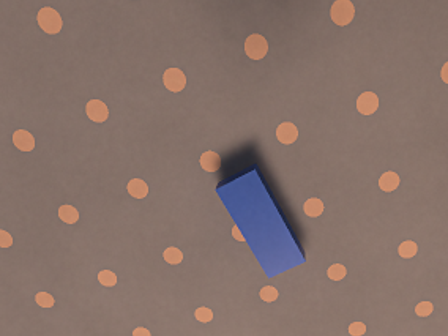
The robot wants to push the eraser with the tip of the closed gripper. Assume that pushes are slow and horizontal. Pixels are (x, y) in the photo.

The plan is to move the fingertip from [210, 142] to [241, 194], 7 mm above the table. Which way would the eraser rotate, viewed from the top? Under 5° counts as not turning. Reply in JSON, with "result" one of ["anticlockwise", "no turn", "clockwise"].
{"result": "no turn"}
